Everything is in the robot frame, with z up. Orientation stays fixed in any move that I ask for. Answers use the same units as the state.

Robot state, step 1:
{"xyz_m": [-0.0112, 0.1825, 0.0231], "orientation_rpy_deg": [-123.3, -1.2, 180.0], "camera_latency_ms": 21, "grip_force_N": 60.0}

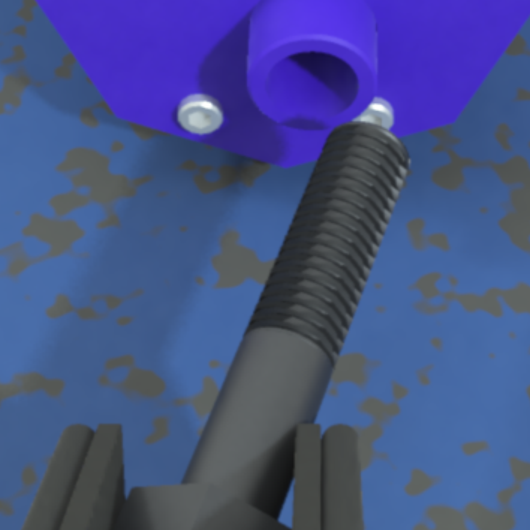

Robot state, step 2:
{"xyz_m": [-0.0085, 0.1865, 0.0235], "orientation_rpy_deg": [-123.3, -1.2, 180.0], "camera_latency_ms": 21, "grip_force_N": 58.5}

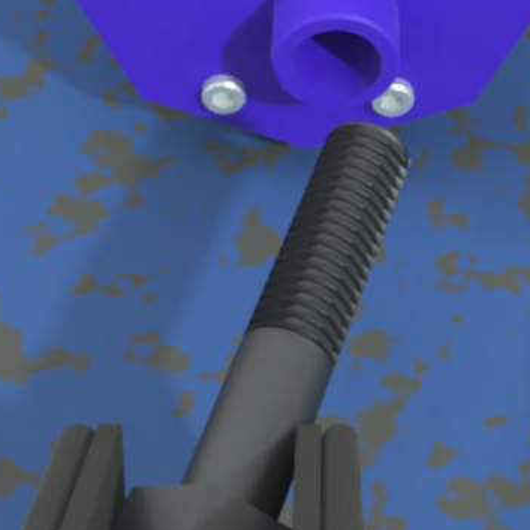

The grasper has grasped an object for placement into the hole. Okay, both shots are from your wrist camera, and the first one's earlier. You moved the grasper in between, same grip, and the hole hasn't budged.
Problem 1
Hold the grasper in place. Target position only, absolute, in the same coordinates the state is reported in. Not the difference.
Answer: [-0.0085, 0.1865, 0.0235]
